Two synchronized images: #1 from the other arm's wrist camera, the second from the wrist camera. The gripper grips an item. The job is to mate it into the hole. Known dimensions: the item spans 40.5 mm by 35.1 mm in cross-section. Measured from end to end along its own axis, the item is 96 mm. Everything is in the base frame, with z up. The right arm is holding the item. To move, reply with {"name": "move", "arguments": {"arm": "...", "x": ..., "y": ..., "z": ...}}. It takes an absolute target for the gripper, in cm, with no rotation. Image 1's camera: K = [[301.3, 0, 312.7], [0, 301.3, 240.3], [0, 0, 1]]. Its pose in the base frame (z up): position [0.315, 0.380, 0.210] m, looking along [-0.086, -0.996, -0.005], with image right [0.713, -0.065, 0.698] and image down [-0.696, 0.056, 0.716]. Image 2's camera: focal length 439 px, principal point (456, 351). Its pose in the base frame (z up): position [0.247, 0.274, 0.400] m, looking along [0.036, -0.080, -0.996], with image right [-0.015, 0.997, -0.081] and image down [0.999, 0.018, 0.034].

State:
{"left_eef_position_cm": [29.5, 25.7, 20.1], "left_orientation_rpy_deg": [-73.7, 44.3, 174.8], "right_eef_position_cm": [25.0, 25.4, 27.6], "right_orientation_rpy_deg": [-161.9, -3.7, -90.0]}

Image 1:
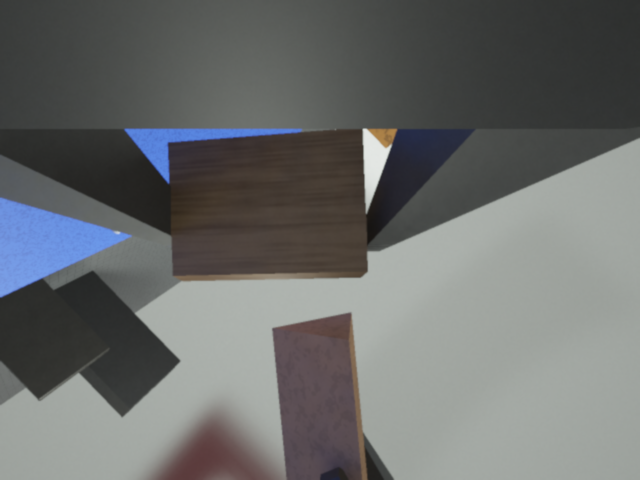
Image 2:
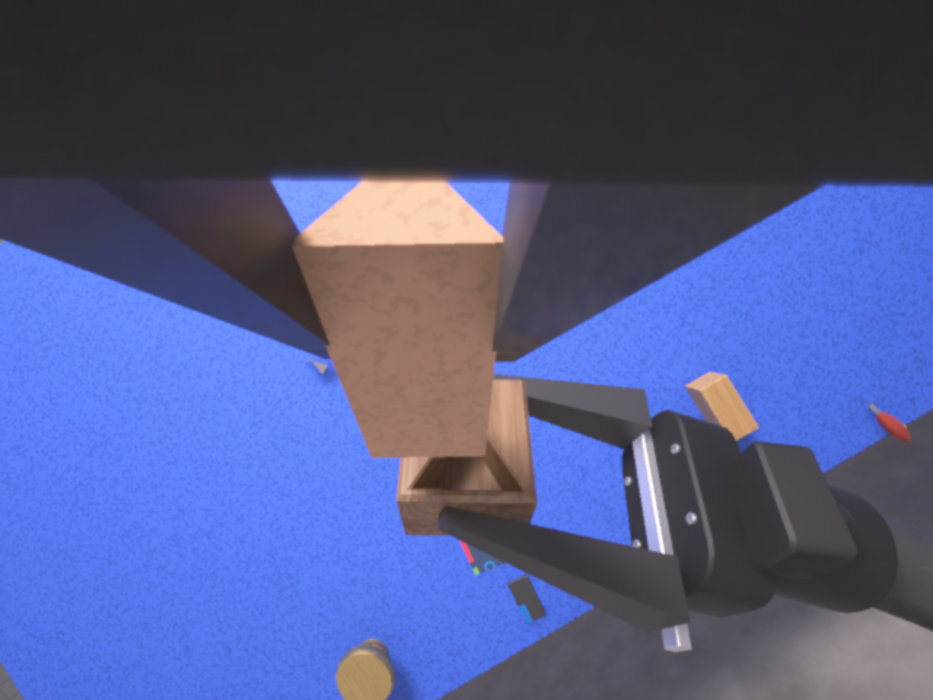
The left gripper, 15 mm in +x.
{"name": "move", "arguments": {"arm": "left", "x": 31.0, "y": 25.7, "z": 20.1}}
